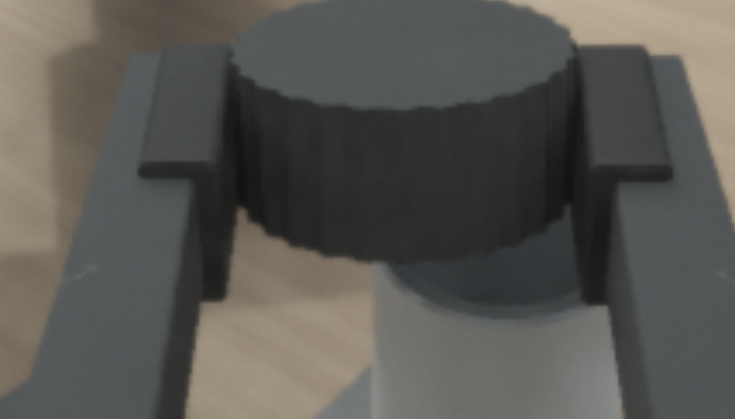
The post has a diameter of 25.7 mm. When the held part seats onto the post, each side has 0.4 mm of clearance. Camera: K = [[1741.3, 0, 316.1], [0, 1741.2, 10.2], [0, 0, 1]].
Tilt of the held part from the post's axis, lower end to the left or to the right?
right
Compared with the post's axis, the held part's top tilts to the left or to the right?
left
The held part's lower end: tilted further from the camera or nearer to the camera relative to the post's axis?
nearer
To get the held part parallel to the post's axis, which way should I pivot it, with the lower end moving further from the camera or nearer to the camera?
further
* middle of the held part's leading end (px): (405, 187)
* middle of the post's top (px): (502, 232)
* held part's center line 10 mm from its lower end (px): (402, 90)
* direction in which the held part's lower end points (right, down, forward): [0.04, 0.95, 0.32]
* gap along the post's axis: 0.57 cm
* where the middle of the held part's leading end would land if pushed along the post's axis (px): (405, 232)
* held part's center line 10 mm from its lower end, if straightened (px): (405, 103)
